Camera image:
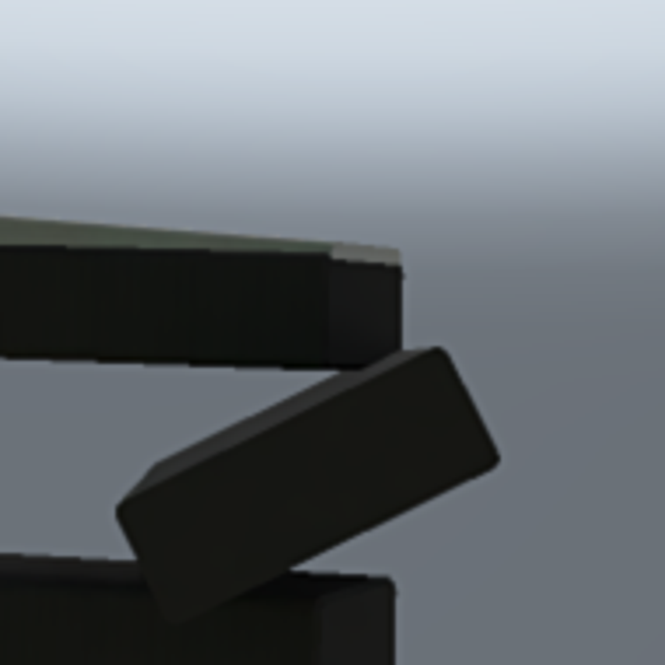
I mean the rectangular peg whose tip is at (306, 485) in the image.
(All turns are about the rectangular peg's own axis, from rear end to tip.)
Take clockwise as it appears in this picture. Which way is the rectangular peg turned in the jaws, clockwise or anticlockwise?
anticlockwise
